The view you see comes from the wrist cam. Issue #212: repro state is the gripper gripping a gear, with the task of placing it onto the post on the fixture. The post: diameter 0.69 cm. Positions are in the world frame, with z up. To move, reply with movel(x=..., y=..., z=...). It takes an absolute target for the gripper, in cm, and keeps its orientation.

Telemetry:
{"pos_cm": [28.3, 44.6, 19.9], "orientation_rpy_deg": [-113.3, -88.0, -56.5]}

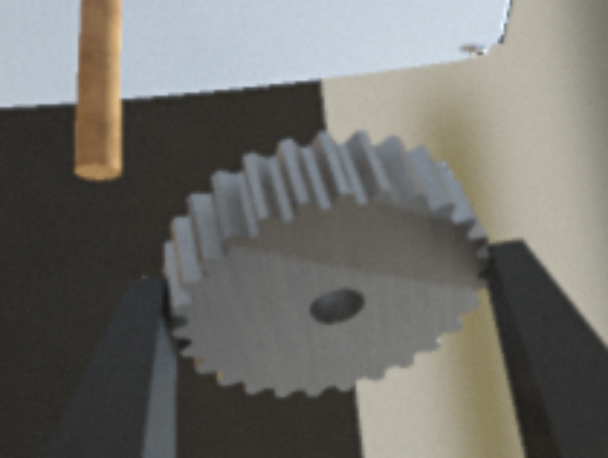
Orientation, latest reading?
[-113.3, -88.0, -56.5]
